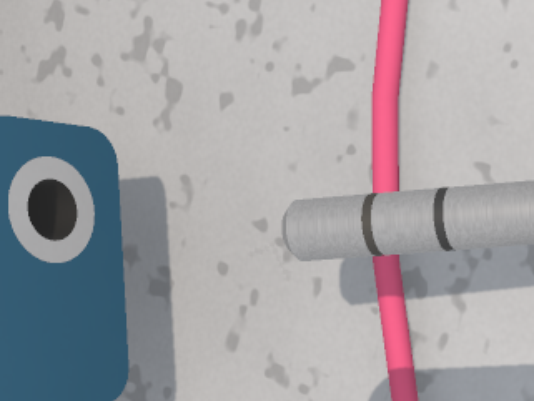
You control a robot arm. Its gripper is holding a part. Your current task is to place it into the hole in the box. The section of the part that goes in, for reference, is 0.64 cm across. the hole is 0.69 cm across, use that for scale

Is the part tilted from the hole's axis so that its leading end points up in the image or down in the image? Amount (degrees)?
0°

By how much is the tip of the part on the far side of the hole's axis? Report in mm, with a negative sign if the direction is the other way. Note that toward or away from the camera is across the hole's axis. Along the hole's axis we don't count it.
1

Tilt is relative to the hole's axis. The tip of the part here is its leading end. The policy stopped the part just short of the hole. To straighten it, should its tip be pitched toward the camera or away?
Its tip should be pitched away from the camera.

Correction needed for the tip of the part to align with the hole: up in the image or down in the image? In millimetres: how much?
Up, 4 mm

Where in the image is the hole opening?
(52, 209)

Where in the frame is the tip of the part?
(291, 231)

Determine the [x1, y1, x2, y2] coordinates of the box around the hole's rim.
[27, 178, 77, 240]

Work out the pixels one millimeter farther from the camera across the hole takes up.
7.2

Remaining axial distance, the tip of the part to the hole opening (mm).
31 mm

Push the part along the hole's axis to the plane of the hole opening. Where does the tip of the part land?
(61, 247)
